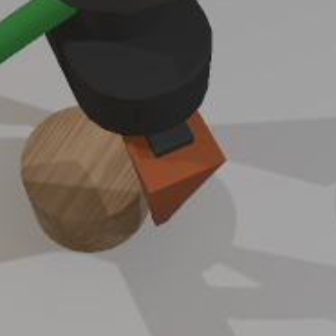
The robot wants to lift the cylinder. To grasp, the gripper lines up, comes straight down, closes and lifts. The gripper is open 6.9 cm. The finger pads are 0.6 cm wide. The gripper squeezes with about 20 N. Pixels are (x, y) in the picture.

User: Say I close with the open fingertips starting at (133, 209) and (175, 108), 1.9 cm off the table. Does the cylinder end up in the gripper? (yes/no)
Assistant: no
